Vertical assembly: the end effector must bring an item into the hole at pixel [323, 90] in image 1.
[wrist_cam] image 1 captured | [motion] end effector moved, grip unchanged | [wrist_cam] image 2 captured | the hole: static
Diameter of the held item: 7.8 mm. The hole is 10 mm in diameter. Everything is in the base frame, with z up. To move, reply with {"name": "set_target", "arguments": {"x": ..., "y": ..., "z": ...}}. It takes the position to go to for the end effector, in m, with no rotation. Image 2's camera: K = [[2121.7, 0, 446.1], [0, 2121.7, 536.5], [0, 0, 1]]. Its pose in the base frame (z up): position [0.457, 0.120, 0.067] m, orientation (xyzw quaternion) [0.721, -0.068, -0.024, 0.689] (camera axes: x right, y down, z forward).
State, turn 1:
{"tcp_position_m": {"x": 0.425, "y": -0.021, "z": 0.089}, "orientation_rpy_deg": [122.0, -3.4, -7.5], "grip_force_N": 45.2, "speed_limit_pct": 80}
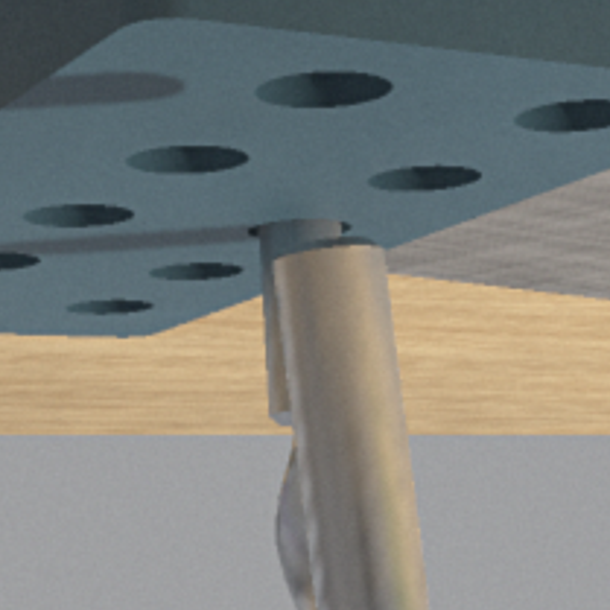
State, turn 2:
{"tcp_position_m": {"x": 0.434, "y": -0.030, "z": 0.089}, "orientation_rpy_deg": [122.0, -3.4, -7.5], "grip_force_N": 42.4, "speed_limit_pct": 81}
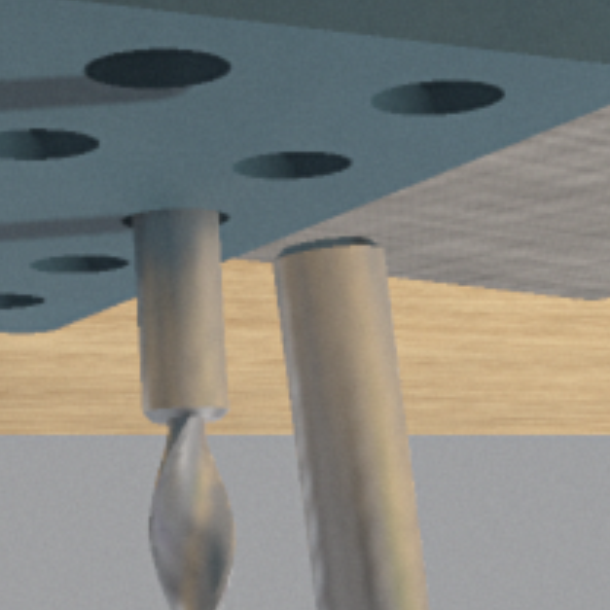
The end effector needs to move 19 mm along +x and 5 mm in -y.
{"name": "set_target", "arguments": {"x": 0.453, "y": -0.035, "z": 0.089}}
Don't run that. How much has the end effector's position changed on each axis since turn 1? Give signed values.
{"x": 0.009, "y": -0.009, "z": 0.000}
